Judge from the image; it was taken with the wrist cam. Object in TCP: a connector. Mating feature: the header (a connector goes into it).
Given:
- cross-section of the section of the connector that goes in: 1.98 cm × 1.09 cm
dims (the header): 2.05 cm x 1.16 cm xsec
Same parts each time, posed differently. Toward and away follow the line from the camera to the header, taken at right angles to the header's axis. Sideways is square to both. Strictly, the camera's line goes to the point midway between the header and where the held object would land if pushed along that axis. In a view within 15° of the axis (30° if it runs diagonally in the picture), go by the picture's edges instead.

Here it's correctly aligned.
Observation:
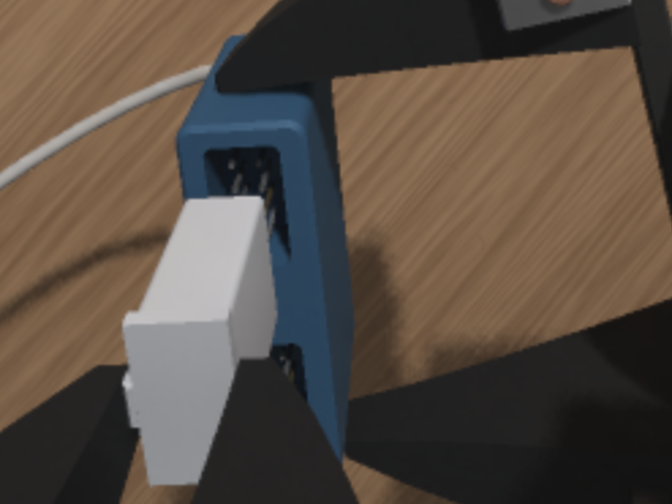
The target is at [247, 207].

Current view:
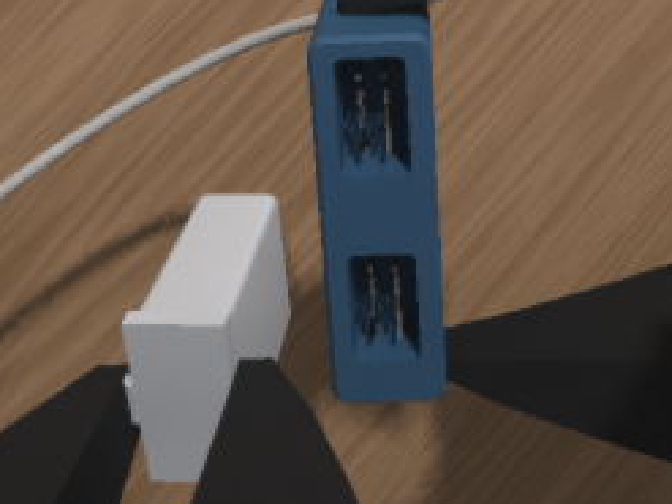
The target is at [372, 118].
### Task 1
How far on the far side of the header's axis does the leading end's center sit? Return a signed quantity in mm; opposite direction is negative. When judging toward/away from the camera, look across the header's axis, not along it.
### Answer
13
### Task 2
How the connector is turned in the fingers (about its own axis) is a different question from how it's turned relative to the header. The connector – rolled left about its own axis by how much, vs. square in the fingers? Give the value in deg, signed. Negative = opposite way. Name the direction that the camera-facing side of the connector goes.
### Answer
0
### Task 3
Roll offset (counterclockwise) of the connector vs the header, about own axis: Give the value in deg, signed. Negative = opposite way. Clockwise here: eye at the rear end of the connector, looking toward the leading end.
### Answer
1
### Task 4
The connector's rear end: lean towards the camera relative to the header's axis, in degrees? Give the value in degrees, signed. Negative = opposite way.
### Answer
-5
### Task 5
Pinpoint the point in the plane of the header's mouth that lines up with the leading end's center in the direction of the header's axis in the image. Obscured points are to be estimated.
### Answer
[272, 172]

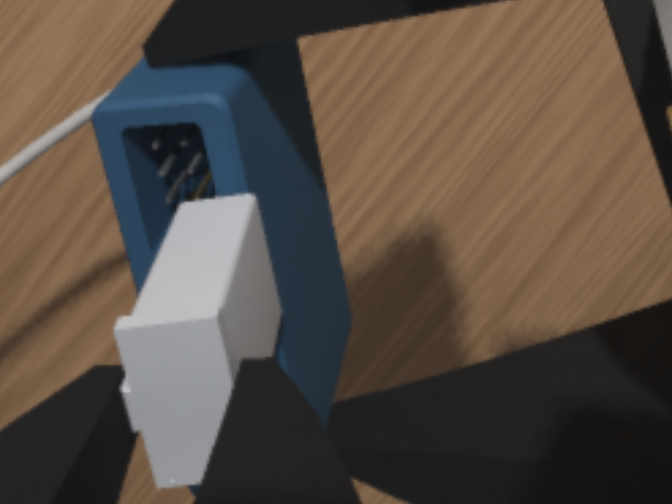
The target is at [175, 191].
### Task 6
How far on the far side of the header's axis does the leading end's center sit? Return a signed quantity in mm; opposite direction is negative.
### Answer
5
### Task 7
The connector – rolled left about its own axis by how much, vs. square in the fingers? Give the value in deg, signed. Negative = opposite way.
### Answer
5
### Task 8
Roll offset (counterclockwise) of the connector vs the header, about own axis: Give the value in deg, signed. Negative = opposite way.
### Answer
0
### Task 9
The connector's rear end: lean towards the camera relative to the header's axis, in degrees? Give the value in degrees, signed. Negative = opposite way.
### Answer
4
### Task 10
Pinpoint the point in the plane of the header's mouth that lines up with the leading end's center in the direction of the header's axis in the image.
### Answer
[232, 256]

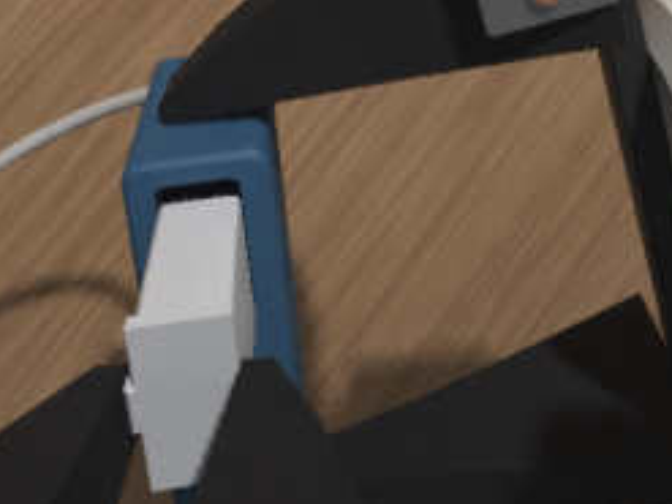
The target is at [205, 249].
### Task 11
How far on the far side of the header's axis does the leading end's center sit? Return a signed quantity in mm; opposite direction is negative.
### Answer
2
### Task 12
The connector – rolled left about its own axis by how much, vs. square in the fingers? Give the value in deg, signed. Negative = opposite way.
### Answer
0
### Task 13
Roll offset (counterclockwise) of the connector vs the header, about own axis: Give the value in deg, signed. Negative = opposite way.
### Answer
0
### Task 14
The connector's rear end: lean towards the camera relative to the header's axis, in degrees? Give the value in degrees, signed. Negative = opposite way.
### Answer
0
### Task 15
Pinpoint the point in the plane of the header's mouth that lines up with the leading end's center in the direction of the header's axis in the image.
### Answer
[208, 261]

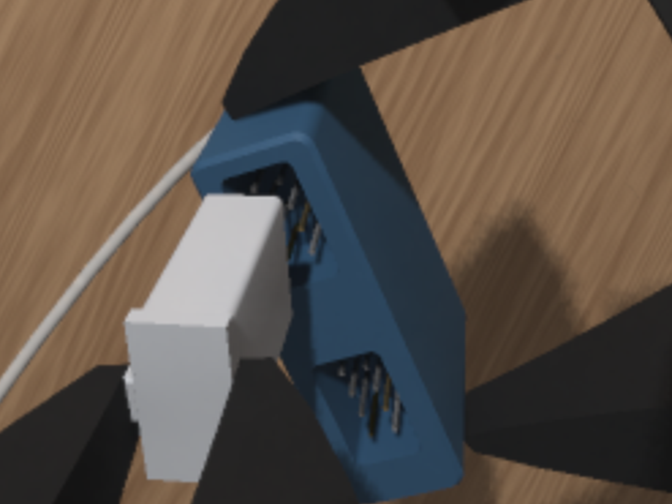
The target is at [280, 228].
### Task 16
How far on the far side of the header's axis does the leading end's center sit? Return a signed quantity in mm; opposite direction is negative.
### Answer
-1
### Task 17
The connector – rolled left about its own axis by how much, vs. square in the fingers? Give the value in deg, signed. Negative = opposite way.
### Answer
-2
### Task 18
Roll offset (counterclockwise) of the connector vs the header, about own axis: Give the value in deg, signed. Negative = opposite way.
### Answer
-19
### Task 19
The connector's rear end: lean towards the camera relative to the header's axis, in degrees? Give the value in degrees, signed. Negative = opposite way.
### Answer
0
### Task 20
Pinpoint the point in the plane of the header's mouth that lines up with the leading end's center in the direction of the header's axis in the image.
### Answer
[264, 216]

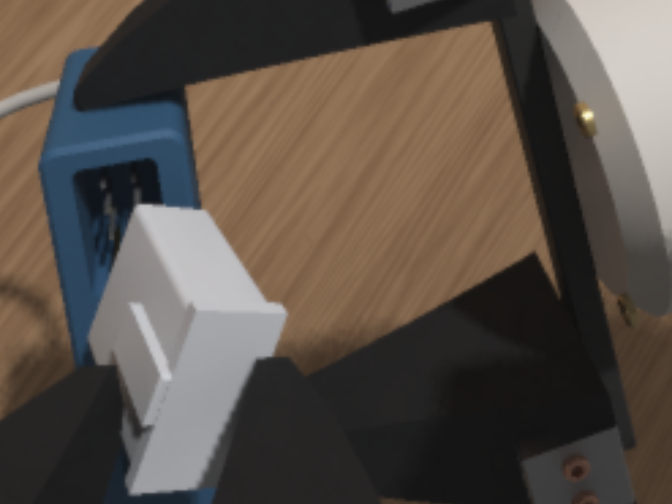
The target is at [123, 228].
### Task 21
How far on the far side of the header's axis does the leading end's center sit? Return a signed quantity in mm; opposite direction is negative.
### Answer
2
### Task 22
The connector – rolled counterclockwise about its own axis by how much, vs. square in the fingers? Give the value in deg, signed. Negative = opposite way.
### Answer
-28
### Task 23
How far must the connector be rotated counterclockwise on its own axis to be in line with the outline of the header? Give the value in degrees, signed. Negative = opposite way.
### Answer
27
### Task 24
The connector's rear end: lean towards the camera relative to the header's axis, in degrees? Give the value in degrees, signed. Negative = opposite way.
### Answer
2
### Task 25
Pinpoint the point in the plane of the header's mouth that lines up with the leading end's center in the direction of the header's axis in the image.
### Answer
[149, 236]

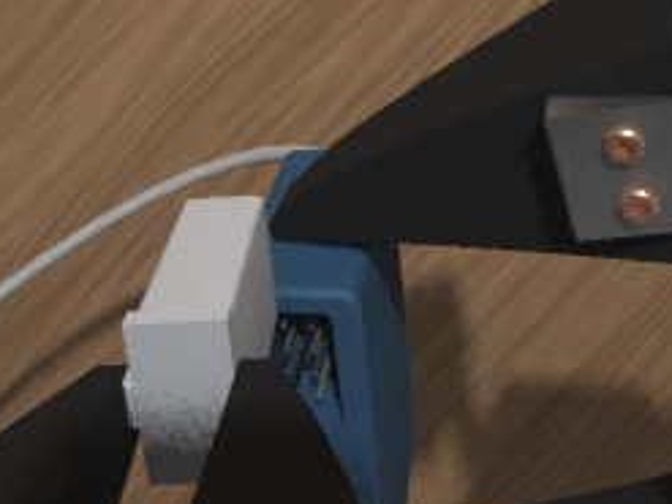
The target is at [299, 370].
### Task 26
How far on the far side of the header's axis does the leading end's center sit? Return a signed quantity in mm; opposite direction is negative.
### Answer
-17
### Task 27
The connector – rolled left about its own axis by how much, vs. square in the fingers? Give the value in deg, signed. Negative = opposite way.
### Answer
0
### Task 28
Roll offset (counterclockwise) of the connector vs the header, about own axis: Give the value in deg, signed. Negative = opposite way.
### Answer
0
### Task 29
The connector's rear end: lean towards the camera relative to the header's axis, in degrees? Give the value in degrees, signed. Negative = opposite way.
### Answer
5
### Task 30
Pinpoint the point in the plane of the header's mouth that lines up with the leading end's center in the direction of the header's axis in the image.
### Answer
[236, 249]
